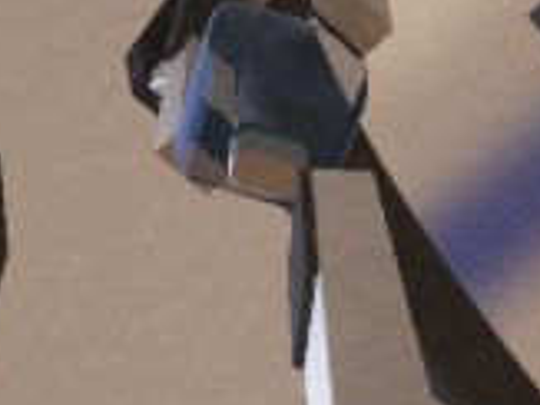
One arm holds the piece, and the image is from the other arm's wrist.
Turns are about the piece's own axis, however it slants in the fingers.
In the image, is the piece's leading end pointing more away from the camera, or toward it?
toward
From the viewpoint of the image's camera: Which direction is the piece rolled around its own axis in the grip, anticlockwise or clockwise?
anticlockwise
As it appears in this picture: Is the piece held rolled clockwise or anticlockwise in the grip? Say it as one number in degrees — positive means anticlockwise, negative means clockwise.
26
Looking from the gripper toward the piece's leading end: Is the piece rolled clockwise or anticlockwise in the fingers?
clockwise
